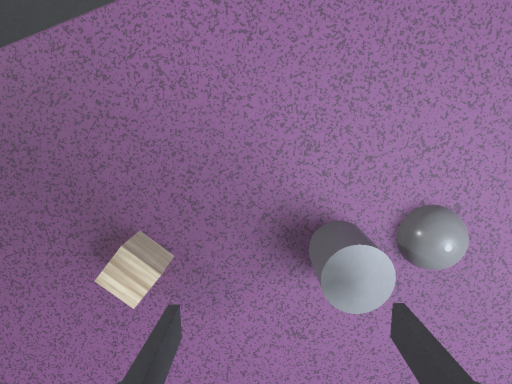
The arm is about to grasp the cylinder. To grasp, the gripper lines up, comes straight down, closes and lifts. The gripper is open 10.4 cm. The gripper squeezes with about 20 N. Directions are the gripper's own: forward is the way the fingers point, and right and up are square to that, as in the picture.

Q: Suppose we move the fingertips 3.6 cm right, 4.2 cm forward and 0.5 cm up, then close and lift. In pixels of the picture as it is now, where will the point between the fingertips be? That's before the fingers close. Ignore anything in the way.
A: (338, 272)

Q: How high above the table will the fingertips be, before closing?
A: 3.3 cm

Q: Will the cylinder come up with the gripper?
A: Yes.
